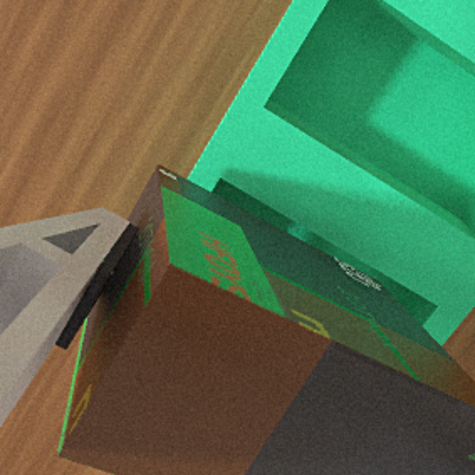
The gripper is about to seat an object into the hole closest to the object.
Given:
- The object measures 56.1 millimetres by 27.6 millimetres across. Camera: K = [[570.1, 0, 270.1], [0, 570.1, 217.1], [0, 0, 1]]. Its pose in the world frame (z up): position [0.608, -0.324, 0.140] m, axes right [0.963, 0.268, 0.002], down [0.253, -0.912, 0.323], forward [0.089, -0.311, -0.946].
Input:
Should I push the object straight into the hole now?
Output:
Not yet. Tilt the object's rear end 12 degrees left, pivoting on its leading end. Shift the object 11.7 mm right and 6.9 mm to the far side. Then slide it straight in.
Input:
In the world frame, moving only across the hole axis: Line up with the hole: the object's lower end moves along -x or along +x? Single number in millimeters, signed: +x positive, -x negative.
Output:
13.2
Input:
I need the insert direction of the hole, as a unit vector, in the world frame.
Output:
[0.00, 0.00, -1.00]
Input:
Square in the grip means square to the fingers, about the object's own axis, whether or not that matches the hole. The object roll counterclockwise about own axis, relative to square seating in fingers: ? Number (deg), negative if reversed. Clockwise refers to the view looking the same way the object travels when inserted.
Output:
1
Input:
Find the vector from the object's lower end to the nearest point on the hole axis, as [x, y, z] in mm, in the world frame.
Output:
[13.2, -3.4, 0.0]
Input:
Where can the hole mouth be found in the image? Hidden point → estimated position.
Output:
(297, 295)
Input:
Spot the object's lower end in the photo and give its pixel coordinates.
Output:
(244, 281)
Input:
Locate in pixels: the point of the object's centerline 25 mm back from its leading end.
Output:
(268, 339)
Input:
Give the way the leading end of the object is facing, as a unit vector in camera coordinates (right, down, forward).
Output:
[-0.21, -0.30, 0.93]
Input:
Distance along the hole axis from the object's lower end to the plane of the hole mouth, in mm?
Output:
6.5 mm
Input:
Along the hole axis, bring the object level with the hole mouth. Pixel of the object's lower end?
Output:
(245, 268)
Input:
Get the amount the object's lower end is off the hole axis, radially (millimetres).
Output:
13.6
